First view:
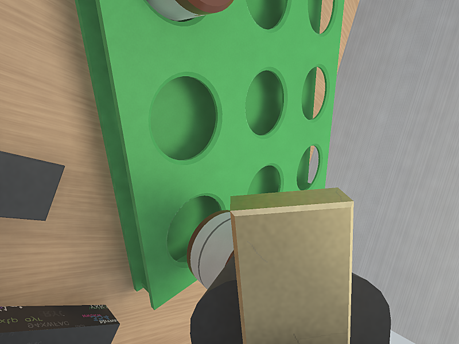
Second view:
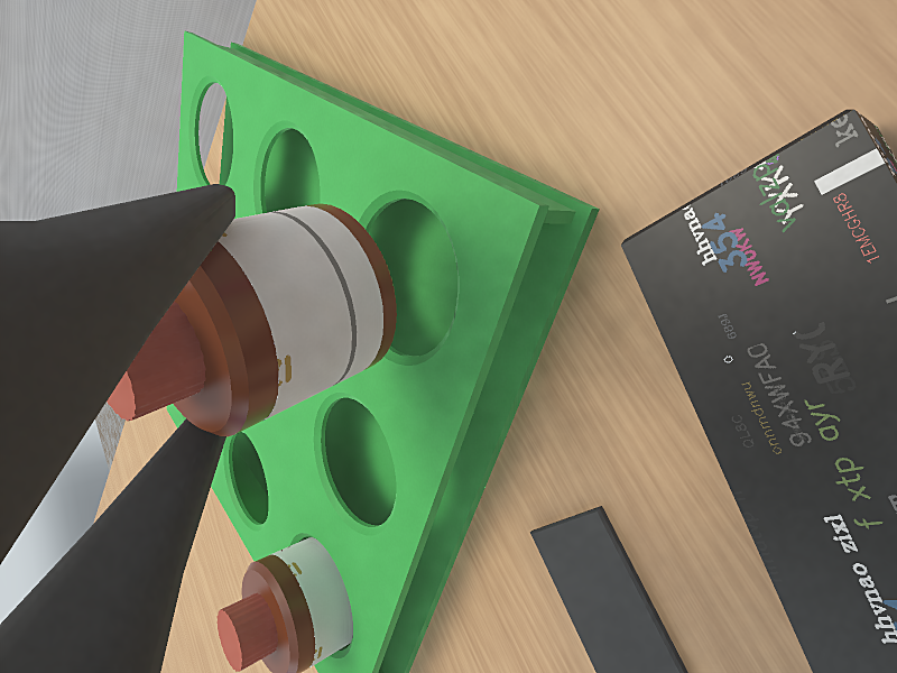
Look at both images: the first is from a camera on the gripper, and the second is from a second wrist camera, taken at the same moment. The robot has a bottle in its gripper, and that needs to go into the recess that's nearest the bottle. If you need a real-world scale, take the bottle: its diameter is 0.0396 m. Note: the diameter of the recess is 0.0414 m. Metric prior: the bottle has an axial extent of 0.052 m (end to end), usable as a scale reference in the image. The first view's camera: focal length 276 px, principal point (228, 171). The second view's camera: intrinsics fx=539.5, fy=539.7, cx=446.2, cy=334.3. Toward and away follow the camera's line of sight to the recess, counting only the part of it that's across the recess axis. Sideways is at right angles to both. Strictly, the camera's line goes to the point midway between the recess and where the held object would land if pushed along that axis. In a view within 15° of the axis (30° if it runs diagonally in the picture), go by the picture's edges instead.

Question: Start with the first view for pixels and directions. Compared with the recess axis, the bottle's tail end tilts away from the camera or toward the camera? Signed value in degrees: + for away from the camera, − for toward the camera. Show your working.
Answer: If it were straight, the bottle would be seen about 53° from end-on
It's seen about 41° from end-on
Its tail end leans 53 - 41 = 12° toward the camera, so its leading end points away from the camera
=> -12

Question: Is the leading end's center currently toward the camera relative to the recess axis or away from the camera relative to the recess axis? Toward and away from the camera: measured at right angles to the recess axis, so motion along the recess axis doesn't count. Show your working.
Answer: The first view: leading end at (218, 245), recess at (199, 230)
The second view: leading end at (341, 287), recess at (397, 279)
Let g be the gap along the axis, d the offset away from the first view's camera, and s the offset downward in the first view
s ≈ 1.3 mm
In the first view it looks 12.8 mm out along the axis: 0.75 g + 0.67 d = 12.8
In the second view it looks 0.8 mm across the axis (down is positive): -0.97 d - 0.23 s = 0.8
Solving: g = 18.1 mm, d = -1.1 mm
=> toward
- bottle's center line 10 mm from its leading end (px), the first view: (229, 252)
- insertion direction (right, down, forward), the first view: [-0.72, -0.23, 0.66]
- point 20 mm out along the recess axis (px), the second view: (331, 284)
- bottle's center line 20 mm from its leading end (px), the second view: (268, 312)
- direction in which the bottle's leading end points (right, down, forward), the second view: [0.63, -0.32, 0.71]
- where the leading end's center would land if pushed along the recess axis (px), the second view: (401, 282)
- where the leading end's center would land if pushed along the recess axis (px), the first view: (196, 232)
